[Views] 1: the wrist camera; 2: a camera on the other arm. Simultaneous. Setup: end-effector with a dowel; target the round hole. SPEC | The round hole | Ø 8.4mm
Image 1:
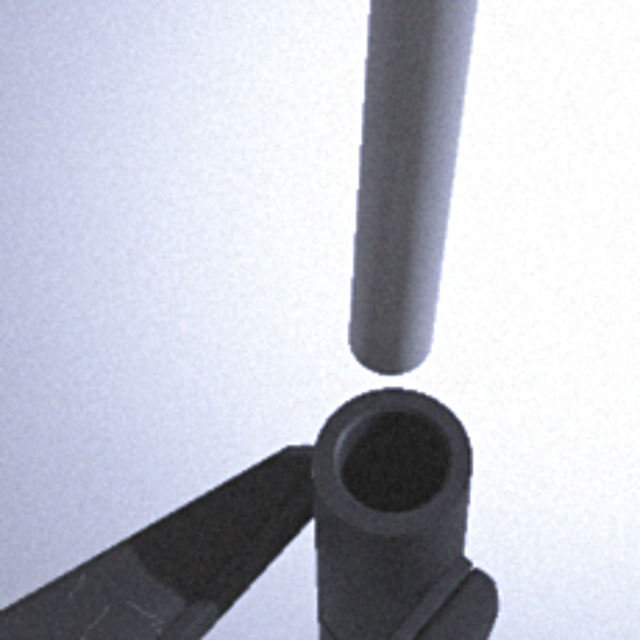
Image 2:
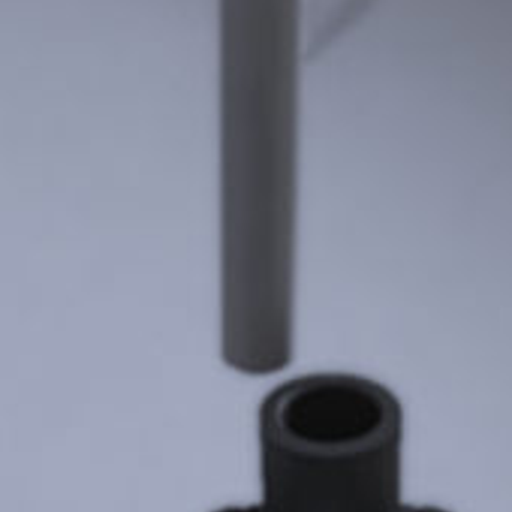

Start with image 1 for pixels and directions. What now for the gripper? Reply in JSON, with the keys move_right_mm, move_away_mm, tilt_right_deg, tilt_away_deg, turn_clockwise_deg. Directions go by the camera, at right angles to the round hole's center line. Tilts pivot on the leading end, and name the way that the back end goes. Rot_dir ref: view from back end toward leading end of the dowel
{"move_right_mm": 0.5, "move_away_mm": -9.9, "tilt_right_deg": -2, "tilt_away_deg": 1, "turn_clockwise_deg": 0}
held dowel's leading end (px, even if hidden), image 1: (390, 340)
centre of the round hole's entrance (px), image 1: (393, 459)
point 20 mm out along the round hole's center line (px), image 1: (397, 324)
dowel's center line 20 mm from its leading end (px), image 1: (403, 205)
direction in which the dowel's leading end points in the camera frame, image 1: [-0.11, 0.62, 0.78]
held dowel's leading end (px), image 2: (257, 358)
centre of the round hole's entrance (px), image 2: (330, 411)
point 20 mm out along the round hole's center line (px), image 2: (328, 197)
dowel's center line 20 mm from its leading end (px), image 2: (260, 151)
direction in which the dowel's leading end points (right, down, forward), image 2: [-0.04, 0.86, 0.51]
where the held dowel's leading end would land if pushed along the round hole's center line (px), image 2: (258, 362)
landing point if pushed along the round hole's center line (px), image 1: (390, 343)
